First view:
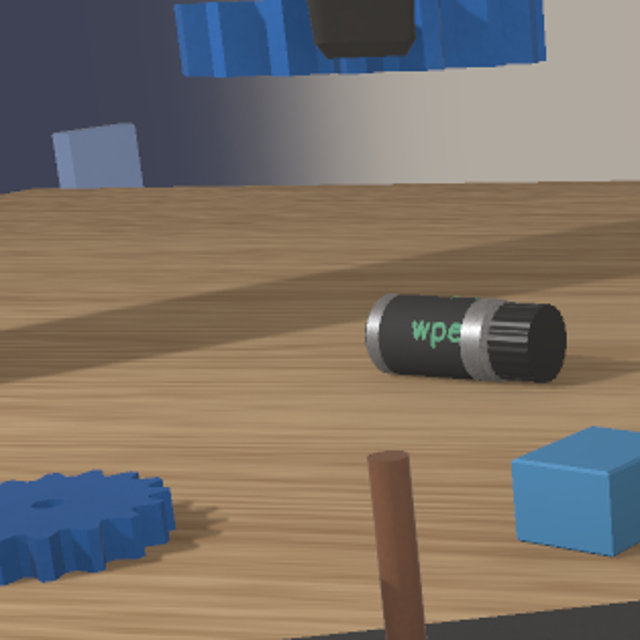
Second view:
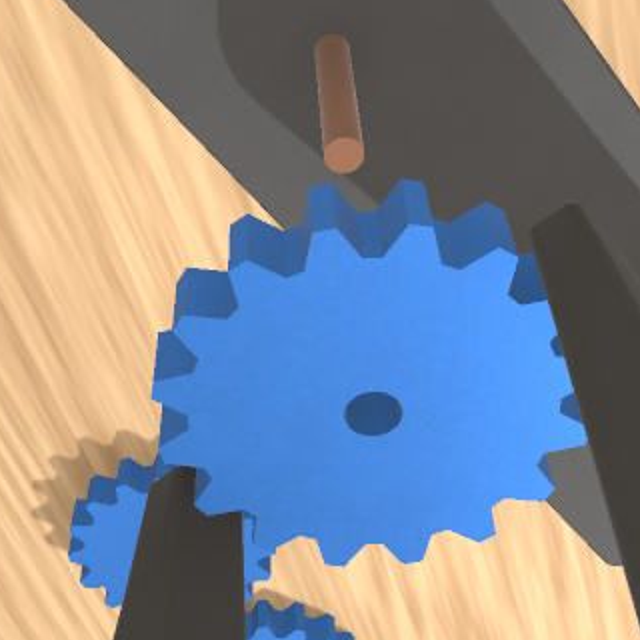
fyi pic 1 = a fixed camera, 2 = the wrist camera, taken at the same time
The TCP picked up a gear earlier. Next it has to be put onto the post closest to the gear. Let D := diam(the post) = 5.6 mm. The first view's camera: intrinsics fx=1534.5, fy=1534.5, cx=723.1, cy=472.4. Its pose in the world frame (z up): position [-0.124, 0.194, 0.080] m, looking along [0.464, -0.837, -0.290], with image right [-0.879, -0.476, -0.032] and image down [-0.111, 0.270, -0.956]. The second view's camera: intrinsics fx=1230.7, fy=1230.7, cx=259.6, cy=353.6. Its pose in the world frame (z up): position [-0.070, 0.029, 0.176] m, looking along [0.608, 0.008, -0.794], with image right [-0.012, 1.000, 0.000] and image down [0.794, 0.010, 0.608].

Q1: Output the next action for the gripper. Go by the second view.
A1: Move the gear 0.003 m away from the camera. Then slide it straight on.
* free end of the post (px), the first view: (388, 455)
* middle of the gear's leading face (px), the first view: (368, 67)
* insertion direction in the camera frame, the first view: [0.03, 0.96, 0.29]
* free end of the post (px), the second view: (344, 155)
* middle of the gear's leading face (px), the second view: (367, 363)
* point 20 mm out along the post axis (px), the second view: (352, 231)
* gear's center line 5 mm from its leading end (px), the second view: (371, 394)
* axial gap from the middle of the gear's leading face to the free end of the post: 0.051 m
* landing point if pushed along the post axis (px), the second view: (341, 137)
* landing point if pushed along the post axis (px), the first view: (405, 457)
